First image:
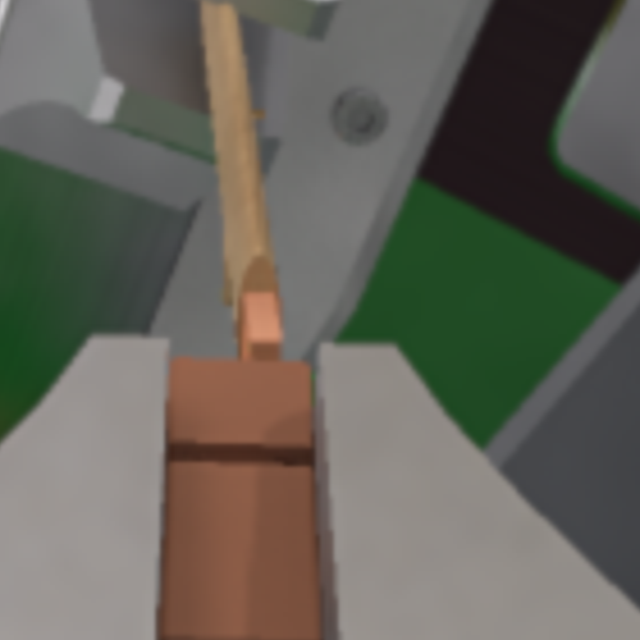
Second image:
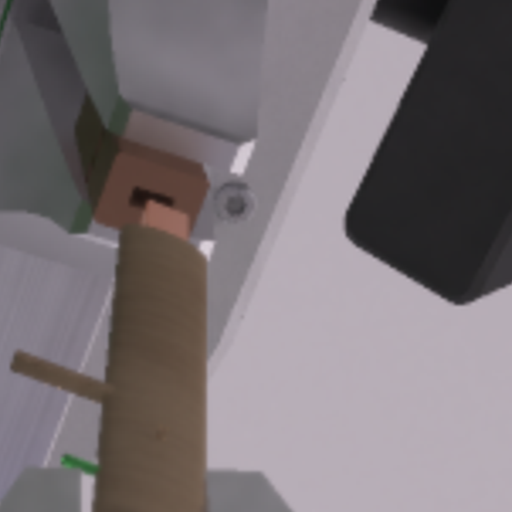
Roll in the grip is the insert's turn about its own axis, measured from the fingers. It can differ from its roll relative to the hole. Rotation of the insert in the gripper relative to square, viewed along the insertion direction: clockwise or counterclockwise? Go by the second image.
Clockwise
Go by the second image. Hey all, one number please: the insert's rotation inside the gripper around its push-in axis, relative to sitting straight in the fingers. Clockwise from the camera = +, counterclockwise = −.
20.2°
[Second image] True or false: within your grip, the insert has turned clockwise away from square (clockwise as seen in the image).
True
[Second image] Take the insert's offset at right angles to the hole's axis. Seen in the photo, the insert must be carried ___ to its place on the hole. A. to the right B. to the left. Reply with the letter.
B
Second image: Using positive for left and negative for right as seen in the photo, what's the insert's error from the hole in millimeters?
-0.8 mm
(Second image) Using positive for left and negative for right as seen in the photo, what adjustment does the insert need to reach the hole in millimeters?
+0.8 mm
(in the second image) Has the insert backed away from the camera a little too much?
No
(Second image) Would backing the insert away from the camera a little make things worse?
No
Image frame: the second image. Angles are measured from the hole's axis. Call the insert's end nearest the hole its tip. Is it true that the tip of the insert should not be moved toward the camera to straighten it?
No
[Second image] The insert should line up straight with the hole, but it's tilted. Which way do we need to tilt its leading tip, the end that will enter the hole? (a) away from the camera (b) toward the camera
b
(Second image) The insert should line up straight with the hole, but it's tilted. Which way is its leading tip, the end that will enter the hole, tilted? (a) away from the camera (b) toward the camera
a
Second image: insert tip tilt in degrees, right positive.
7.2
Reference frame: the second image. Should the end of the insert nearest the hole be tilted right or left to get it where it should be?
left
